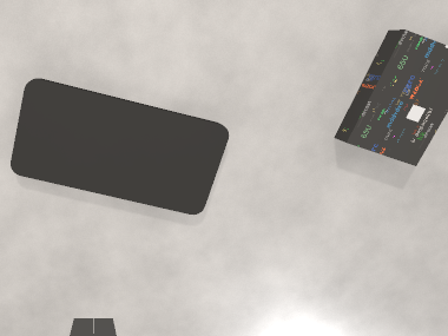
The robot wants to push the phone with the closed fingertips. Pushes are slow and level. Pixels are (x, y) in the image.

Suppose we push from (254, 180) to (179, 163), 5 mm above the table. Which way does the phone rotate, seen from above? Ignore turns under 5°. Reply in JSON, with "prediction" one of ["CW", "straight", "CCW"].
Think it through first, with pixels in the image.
In the image, it goes mostly left.
The center of mass is at (118, 149).
The push's line passes through the center of mass.
Pushing left, through the center of mass, slides it with almost no turn.
Answer: {"prediction": "straight"}
